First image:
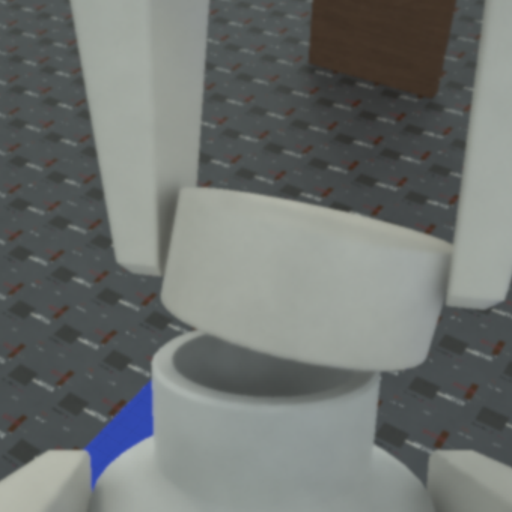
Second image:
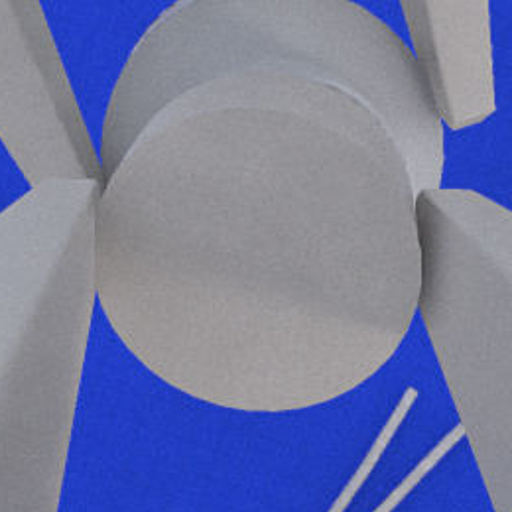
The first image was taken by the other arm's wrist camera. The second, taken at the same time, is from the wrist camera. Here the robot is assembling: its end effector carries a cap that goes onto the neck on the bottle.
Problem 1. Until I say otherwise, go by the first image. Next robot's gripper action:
Swing the cap's tail end 11° to the left and 5° nearer to the camera, pivoting on its leading end. Shift the cap 3.9 mm to the left. Then push it straight on.
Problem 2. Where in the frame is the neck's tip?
[265, 358]
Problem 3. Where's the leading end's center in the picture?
[292, 323]
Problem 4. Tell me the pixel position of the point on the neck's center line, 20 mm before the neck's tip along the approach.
[269, 231]
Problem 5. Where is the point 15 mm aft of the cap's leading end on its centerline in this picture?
[315, 225]
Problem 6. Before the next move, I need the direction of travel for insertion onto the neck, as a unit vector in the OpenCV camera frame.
[0.00, 0.92, 0.40]
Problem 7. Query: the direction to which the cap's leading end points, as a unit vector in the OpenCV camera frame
[-0.19, 0.93, 0.32]
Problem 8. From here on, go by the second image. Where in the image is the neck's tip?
[286, 194]
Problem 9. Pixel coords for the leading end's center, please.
[263, 214]
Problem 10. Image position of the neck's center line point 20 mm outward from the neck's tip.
[301, 235]
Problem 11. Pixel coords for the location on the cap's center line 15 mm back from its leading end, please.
[252, 262]
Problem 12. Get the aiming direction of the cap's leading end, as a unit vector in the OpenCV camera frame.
[0.17, -0.28, 0.94]
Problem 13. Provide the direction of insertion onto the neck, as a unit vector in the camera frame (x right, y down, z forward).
[0.01, -0.15, 0.99]
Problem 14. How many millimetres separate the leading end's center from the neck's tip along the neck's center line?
5.9 mm
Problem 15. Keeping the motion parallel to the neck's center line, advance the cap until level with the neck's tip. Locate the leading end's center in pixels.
[260, 203]
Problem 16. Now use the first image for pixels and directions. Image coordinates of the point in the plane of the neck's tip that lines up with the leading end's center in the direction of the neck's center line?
[290, 358]
